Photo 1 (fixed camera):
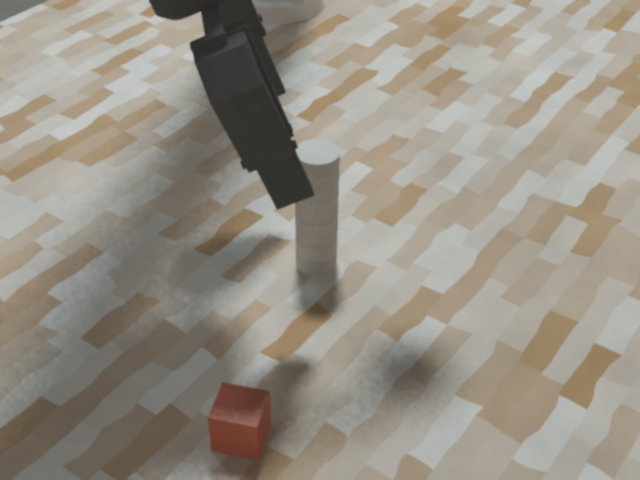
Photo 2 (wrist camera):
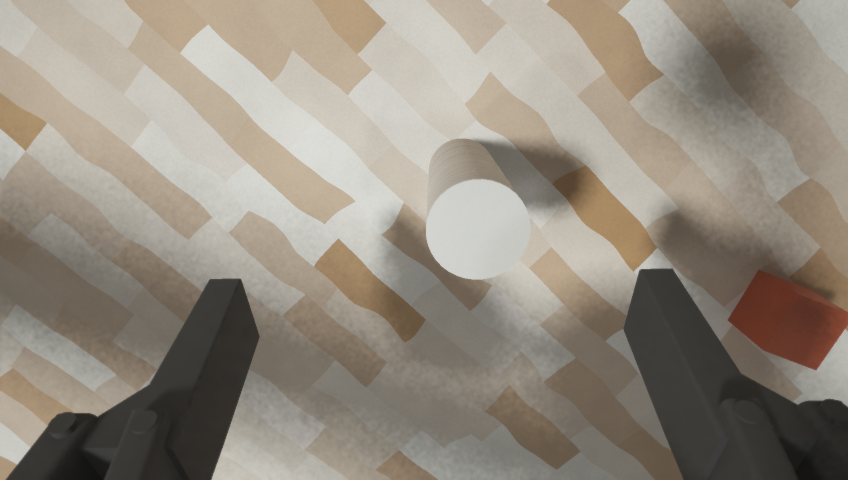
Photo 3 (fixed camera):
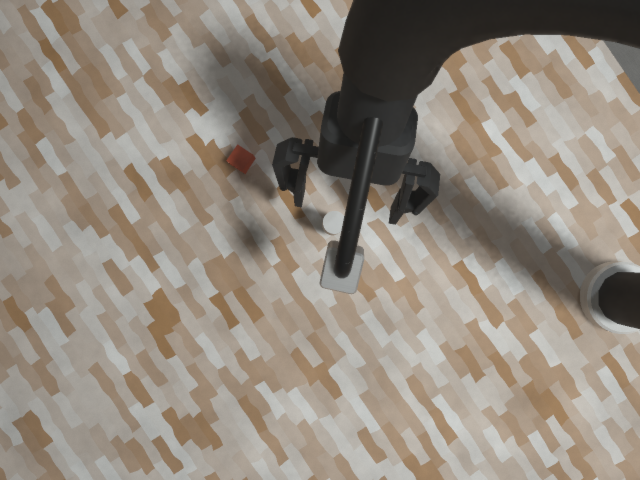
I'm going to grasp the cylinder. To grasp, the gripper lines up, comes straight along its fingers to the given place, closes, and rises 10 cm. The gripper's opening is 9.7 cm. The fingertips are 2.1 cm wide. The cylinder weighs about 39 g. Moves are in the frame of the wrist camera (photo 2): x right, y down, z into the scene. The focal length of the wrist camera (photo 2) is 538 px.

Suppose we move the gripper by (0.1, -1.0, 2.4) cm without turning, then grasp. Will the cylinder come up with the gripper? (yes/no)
no
